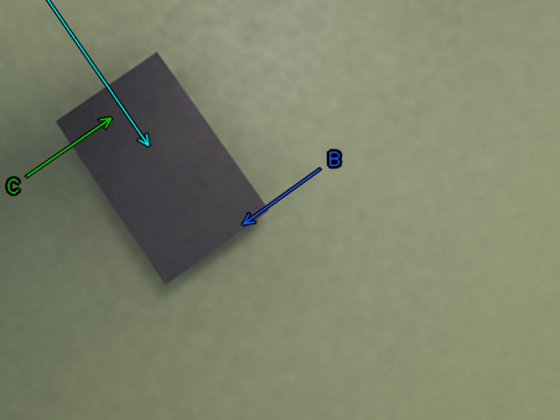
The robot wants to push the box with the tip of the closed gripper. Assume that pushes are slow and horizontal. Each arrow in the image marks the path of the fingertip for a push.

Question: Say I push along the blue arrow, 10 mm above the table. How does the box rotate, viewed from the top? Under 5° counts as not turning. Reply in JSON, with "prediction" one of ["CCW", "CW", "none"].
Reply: {"prediction": "CW"}
